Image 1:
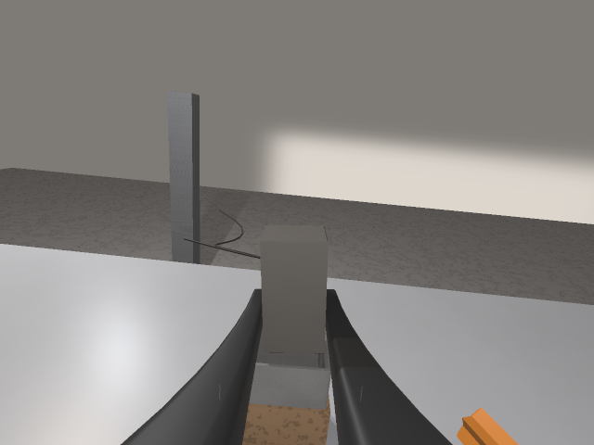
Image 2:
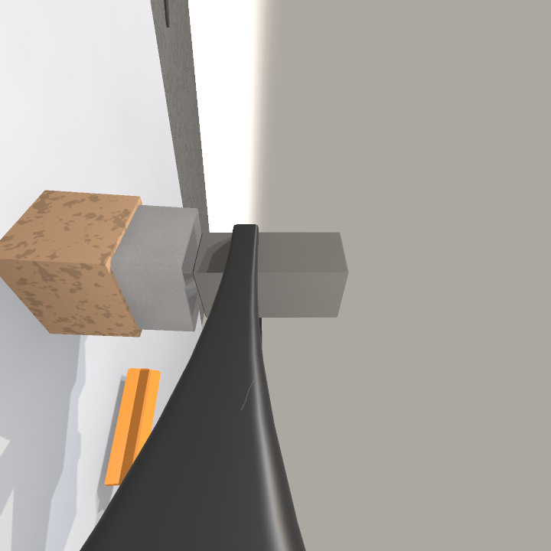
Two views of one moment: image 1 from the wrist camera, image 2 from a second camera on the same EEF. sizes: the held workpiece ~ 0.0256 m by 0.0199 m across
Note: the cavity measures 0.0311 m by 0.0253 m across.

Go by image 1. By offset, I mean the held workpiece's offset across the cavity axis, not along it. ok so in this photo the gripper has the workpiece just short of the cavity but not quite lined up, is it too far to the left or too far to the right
too far to the right
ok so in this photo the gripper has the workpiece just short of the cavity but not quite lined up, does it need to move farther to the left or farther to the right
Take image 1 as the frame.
farther to the left
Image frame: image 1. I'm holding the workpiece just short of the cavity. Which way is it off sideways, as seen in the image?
Right.
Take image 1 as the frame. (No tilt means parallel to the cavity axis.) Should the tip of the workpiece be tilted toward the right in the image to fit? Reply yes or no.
no
